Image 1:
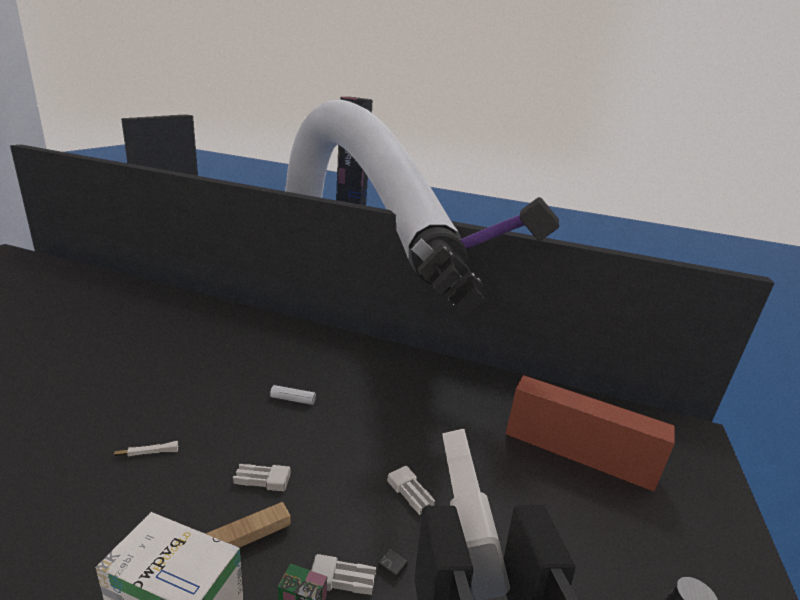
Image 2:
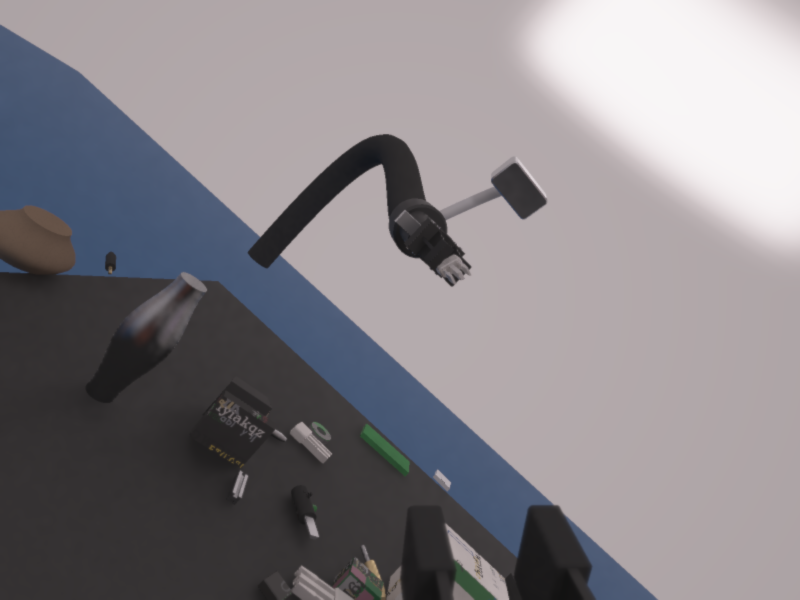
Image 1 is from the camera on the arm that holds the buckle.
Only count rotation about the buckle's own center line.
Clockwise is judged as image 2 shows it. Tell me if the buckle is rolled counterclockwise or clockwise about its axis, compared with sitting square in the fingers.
clockwise
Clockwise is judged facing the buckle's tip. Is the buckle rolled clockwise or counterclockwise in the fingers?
clockwise
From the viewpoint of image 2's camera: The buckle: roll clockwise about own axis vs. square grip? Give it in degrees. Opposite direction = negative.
19
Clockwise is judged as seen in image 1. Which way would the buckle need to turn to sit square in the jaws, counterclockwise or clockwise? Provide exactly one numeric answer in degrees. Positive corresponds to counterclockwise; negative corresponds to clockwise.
-19
